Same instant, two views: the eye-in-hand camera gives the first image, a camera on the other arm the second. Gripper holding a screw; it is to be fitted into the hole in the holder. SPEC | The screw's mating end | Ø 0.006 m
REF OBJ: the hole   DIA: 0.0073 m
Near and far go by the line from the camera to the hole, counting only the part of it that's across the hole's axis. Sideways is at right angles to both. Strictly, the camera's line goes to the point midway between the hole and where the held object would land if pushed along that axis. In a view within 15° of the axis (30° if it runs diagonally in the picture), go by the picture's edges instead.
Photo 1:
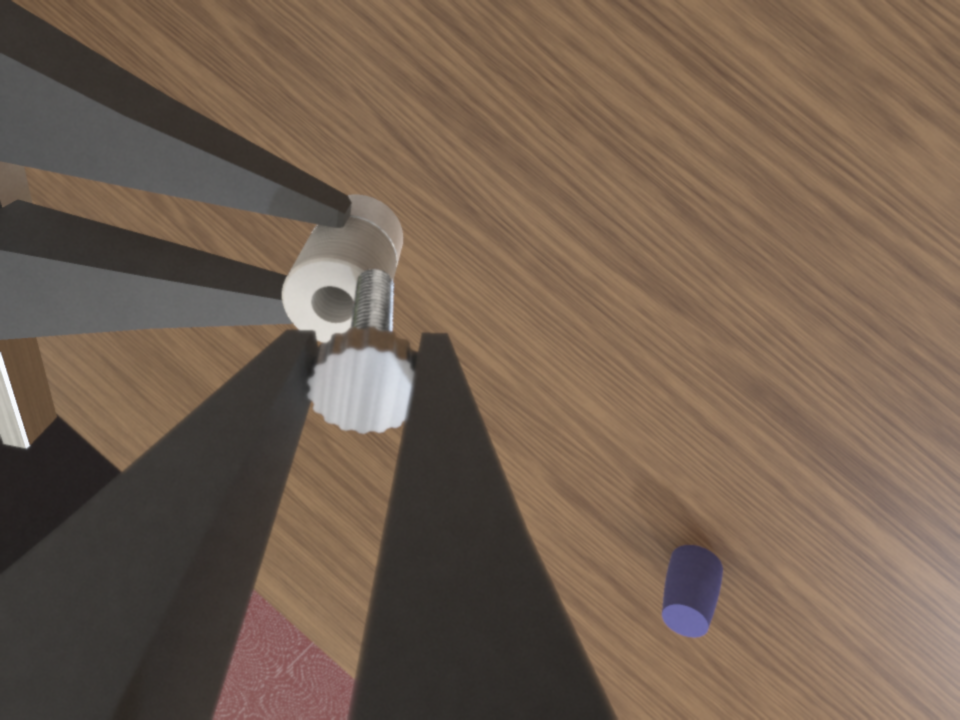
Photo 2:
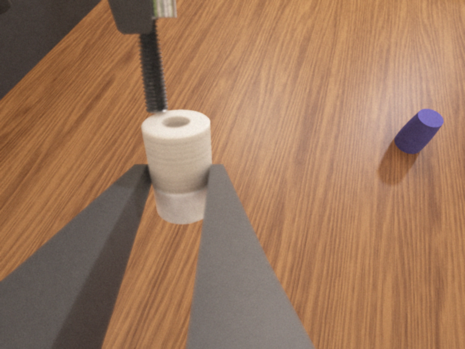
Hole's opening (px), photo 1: (333, 305)
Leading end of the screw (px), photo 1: (374, 283)
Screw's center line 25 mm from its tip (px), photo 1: (366, 385)
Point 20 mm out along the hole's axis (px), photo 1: (302, 381)
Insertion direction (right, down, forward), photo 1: [0.01, -0.59, 0.80]
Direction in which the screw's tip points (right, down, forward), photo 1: [-0.10, -0.61, 0.79]
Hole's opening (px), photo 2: (176, 121)
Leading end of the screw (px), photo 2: (157, 110)
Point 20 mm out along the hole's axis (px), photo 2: (165, 33)
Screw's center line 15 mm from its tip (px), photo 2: (150, 50)
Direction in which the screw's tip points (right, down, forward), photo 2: [0.00, 0.89, 0.45]
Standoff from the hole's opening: 0.5 mm
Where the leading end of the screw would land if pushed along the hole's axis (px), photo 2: (157, 112)
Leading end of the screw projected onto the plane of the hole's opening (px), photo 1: (375, 282)
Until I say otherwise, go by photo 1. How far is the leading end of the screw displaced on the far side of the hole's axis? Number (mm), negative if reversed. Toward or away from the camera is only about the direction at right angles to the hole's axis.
-7.0
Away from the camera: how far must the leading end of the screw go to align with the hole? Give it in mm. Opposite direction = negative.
7.0
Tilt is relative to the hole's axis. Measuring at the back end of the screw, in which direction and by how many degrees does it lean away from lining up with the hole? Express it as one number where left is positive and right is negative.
-6°
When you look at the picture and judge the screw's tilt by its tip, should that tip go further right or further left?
The tip should go further right.
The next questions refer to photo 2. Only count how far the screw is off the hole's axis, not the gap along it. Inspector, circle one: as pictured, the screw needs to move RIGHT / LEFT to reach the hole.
Right
